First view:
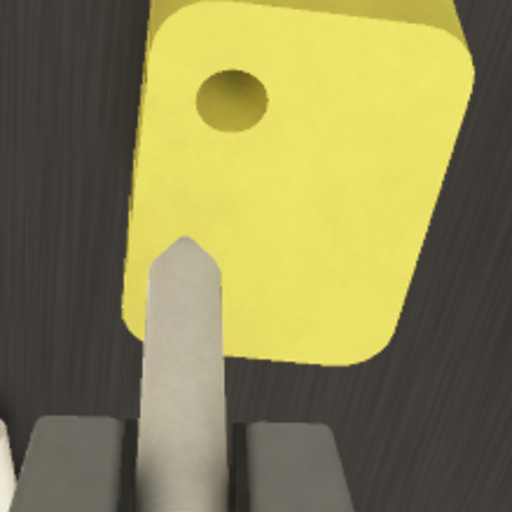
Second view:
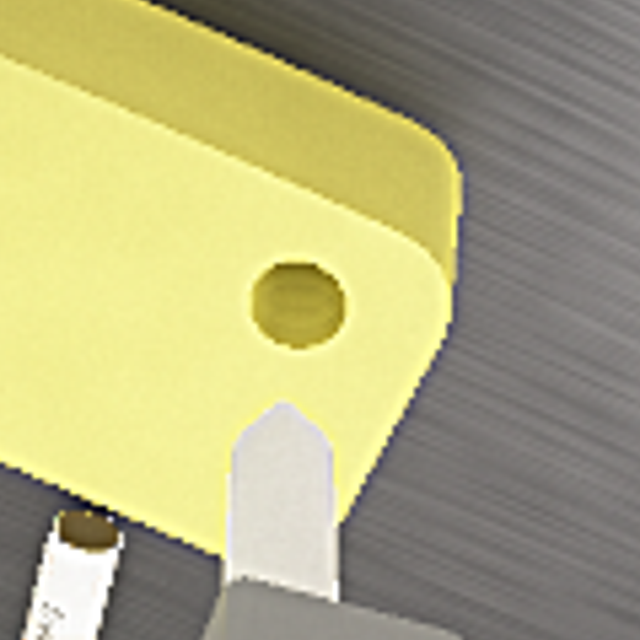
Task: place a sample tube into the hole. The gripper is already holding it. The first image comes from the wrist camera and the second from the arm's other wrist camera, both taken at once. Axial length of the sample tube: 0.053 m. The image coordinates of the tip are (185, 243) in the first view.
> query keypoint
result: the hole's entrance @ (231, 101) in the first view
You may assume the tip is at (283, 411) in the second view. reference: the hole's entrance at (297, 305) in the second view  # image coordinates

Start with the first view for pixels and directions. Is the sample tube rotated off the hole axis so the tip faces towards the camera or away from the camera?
Away
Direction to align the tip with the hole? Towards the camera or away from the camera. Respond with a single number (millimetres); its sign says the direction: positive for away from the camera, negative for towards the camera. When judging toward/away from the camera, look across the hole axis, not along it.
1.0
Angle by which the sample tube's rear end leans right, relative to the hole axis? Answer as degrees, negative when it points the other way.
0
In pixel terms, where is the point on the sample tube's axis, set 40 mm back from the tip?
(182, 453)
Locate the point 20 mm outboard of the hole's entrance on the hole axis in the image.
(234, 180)
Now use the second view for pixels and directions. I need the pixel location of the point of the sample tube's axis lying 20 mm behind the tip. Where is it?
(281, 540)
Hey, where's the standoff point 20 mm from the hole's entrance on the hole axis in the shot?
(274, 390)
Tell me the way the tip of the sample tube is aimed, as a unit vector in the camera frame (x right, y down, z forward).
[-0.01, -0.58, 0.81]
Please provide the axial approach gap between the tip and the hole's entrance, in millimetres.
35.0 mm
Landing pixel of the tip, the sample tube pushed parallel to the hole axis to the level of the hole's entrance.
(323, 256)
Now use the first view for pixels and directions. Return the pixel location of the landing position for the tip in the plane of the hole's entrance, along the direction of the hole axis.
(187, 96)
